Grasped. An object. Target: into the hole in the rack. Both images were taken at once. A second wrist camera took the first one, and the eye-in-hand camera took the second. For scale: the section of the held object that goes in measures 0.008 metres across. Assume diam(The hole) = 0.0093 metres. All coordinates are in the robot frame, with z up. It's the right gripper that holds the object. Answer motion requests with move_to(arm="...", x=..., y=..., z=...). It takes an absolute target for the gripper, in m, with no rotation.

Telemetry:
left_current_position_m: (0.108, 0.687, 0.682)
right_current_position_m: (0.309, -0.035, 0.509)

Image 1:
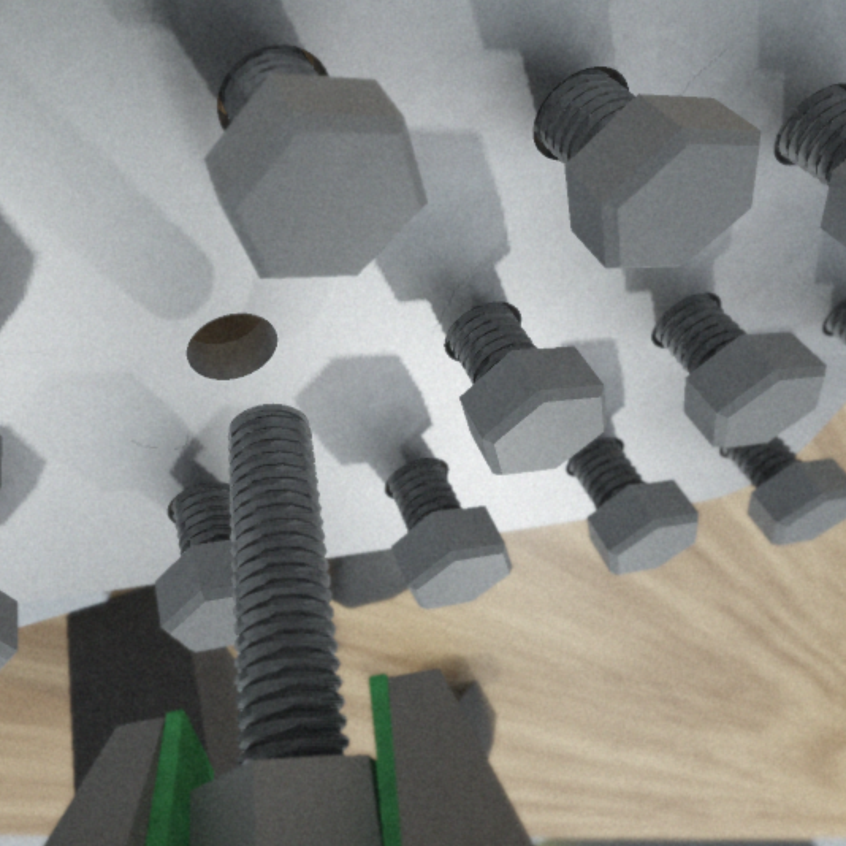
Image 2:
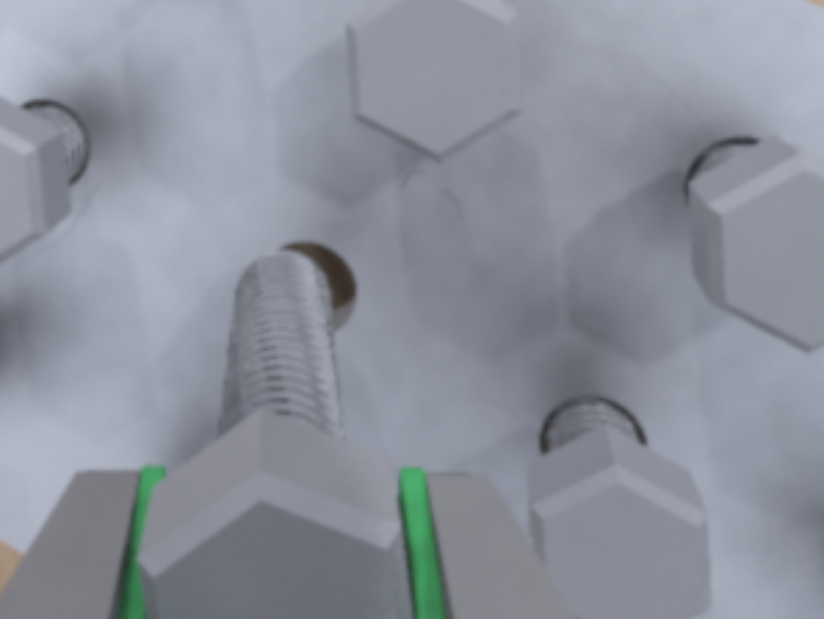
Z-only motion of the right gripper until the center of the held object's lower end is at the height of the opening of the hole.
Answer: move_to(arm="right", x=0.309, y=-0.035, z=0.501)
